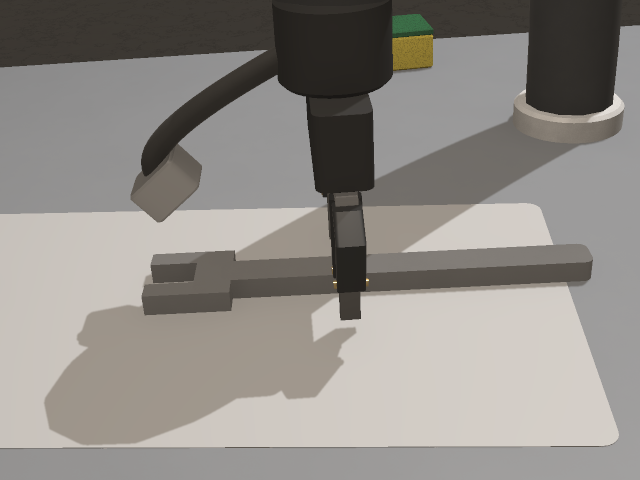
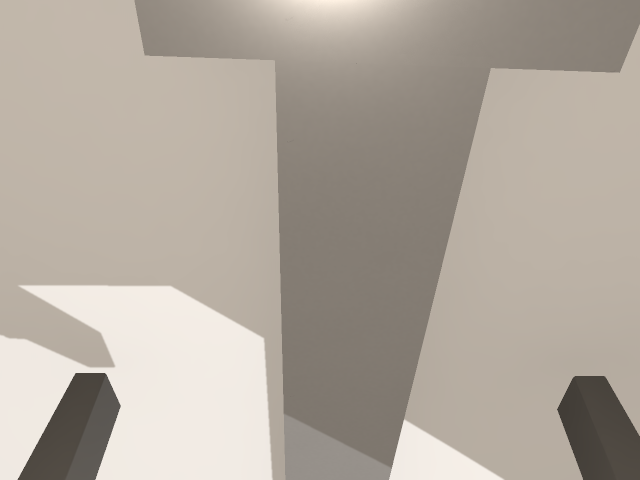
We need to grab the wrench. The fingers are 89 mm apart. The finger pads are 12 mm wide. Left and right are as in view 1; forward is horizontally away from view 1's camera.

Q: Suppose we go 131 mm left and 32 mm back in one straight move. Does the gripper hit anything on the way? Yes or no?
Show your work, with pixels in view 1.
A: Path of the gripper's tip: [343, 273] to [122, 311]
Height above the table: 8 mm to 8 mm
After 82 mm, a finger hits the wrench at [205, 251].
Answer: Yes
